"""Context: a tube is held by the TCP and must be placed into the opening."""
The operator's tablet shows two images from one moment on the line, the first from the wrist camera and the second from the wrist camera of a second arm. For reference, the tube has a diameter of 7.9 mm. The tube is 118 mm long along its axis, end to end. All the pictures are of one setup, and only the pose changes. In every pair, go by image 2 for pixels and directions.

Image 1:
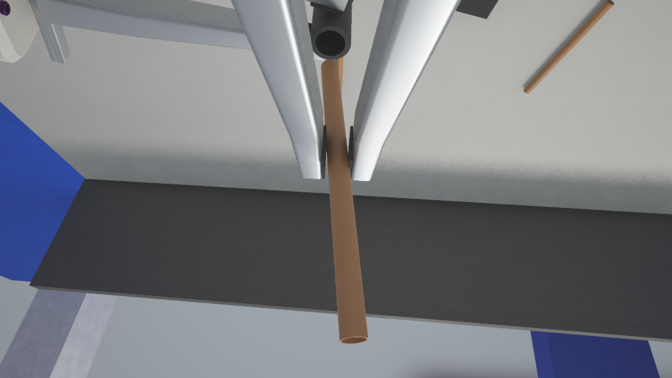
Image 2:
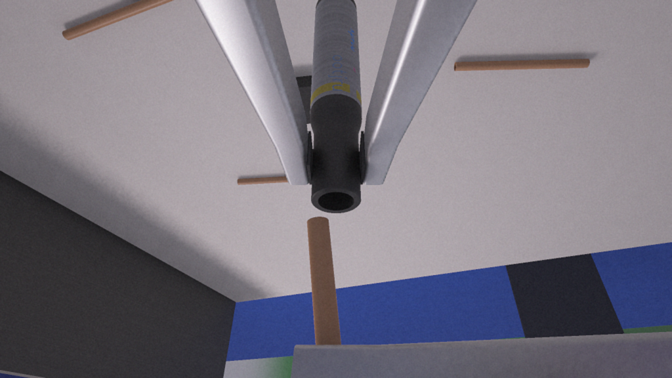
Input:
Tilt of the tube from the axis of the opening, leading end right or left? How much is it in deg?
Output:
Left, 6.0°
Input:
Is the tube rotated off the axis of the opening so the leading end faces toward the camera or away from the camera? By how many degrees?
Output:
Toward, 3.9°
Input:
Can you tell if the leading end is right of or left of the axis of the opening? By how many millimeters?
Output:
Left, 6.5 mm
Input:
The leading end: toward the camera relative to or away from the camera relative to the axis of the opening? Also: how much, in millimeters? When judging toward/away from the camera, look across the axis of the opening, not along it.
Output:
Away, 2.4 mm
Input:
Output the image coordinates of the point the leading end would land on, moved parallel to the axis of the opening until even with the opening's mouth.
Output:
[318, 204]

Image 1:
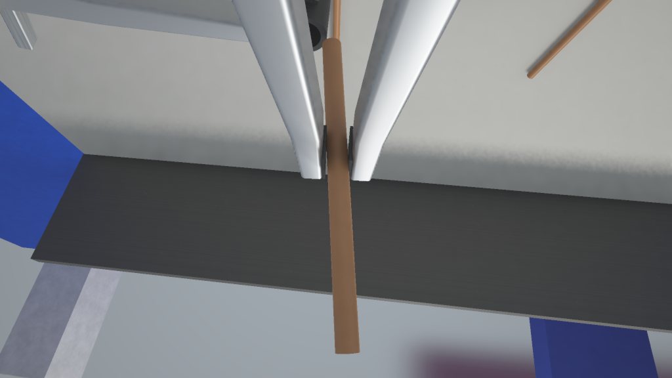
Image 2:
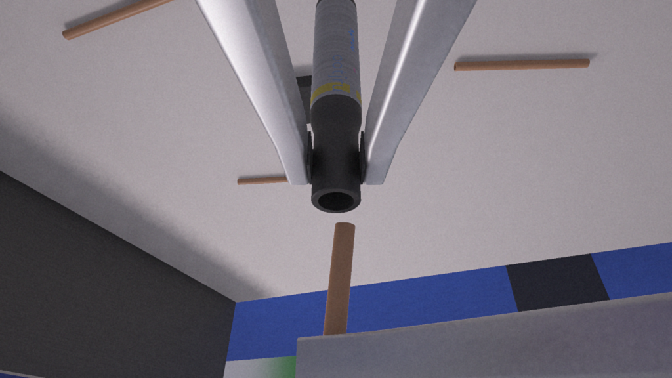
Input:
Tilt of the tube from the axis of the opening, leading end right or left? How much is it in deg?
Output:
Right, 6.0°
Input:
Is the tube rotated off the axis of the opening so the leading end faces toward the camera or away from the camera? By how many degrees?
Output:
Toward, 8.7°
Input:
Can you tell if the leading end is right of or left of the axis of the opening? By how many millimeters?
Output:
Right, 3.3 mm
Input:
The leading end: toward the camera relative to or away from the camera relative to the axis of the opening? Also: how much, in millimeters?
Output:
Away, 11.0 mm
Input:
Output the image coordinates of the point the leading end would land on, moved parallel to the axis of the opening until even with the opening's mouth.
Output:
[345, 216]

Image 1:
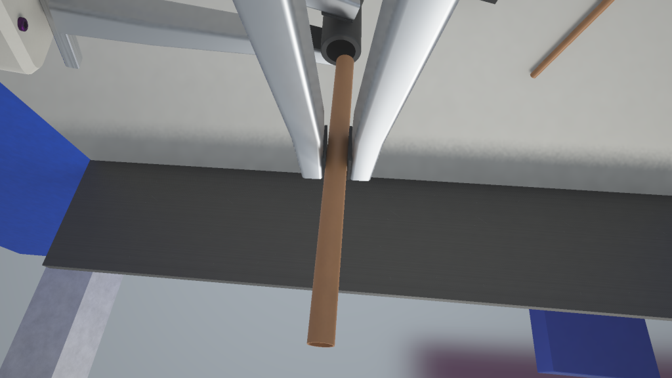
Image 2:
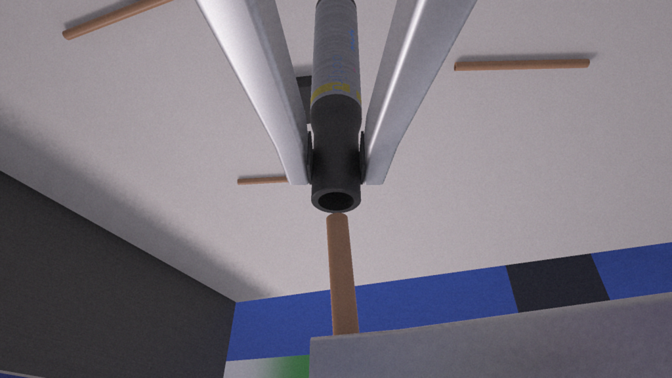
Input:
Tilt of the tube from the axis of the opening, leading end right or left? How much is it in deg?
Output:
Left, 3.9°
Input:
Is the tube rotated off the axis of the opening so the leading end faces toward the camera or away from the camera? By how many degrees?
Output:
Away, 3.4°
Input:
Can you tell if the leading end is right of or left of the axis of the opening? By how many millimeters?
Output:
Right, 0.3 mm
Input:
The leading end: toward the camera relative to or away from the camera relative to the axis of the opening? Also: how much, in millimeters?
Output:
Away, 2.1 mm
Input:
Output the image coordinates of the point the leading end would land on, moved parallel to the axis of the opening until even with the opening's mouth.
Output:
[336, 204]
